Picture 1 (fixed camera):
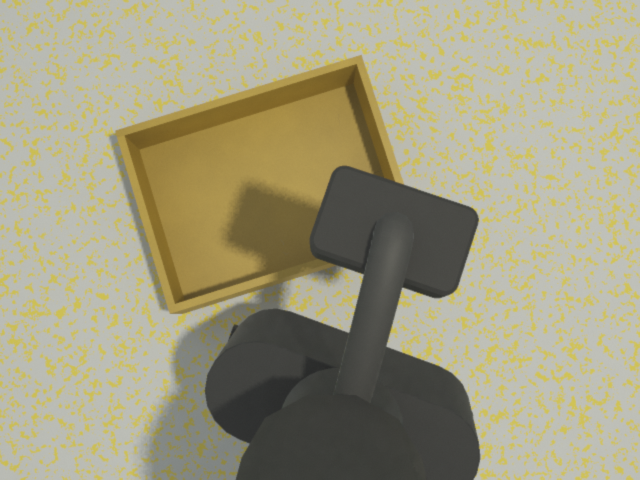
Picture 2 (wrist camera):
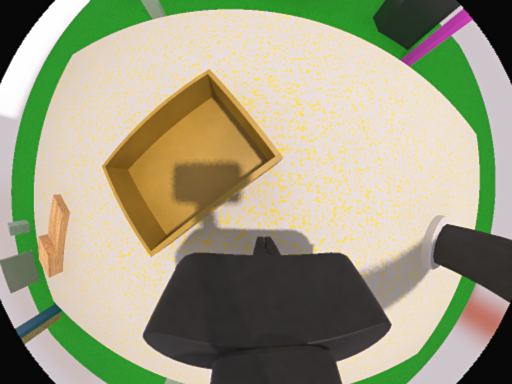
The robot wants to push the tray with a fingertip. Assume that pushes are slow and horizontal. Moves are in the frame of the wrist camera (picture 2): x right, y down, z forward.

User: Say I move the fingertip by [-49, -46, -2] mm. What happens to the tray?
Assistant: It slides along with almost no turn.
